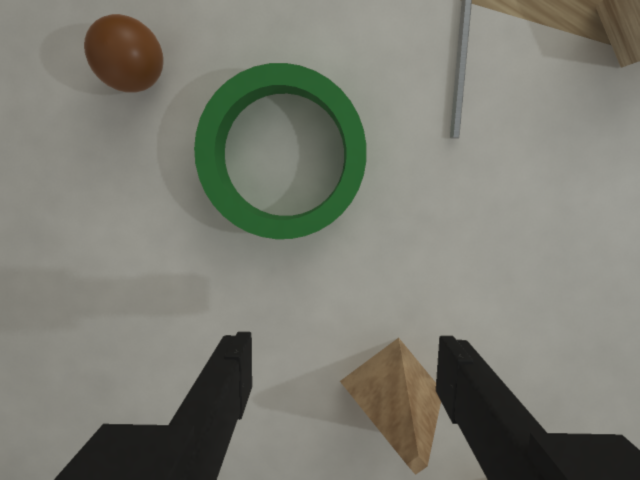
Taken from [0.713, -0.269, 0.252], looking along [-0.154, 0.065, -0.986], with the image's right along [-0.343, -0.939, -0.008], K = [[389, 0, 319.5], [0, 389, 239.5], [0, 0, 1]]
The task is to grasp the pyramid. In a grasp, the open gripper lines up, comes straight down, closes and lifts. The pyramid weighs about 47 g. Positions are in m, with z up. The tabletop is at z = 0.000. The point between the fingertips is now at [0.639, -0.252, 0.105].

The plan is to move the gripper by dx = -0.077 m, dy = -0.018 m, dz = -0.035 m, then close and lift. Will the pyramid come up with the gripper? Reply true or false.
true

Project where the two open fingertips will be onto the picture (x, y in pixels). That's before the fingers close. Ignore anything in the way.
[351, 446] and [494, 449]

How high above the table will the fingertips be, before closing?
0.069 m

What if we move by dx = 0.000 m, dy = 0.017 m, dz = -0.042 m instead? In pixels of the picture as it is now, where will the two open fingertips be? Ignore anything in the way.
[236, 333] and [382, 335]
